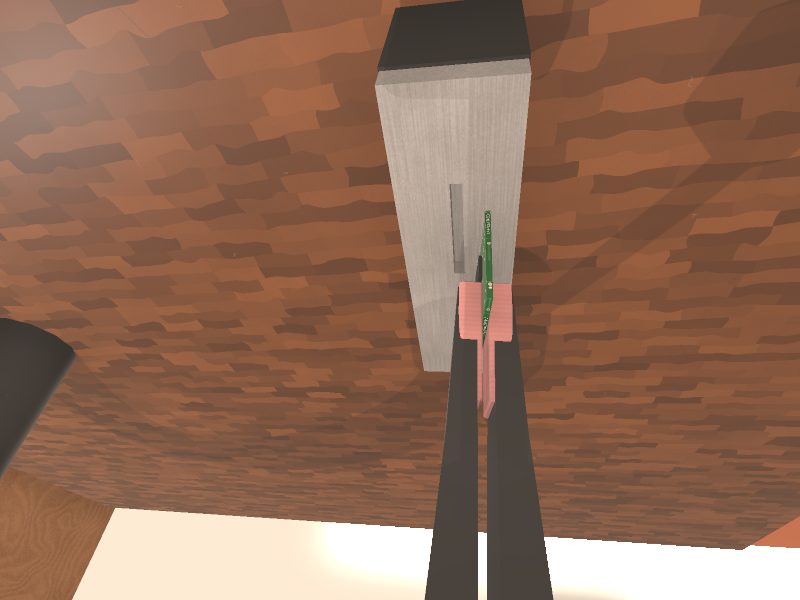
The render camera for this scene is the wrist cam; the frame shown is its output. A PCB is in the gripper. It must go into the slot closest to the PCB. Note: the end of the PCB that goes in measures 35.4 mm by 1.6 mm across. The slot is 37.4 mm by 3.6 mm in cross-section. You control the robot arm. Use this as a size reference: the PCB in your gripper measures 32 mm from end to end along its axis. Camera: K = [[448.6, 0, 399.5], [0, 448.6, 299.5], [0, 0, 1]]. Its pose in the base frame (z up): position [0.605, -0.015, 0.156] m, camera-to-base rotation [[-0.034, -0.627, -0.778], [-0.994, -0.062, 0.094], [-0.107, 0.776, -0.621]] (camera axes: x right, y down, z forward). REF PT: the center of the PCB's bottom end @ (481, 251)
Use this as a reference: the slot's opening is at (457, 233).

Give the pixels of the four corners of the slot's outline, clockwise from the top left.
(449, 184), (462, 183), (464, 273), (454, 273)

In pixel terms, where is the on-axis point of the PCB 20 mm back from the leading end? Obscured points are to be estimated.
(482, 302)

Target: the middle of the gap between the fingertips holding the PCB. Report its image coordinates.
(482, 295)

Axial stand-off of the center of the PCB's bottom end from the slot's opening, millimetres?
2.2 mm

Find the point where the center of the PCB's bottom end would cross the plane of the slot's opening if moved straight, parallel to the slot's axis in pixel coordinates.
(481, 247)

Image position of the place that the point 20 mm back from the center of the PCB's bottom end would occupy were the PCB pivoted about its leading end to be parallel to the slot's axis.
(481, 300)

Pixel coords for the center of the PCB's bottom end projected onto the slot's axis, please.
(457, 237)

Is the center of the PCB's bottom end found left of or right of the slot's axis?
right

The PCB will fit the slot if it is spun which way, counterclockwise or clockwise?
counterclockwise

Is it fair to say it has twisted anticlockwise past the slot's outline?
No

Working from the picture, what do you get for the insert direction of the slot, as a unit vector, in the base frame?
[0.00, 0.00, -1.00]

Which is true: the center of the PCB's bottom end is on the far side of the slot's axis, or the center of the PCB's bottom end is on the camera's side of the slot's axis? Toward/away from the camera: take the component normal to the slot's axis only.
far side

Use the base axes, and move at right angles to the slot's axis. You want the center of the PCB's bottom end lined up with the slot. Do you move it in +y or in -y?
+y

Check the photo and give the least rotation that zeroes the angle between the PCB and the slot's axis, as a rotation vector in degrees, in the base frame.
[0, 2, 0]

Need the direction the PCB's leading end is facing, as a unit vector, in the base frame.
[0.04, 0.01, -1.00]
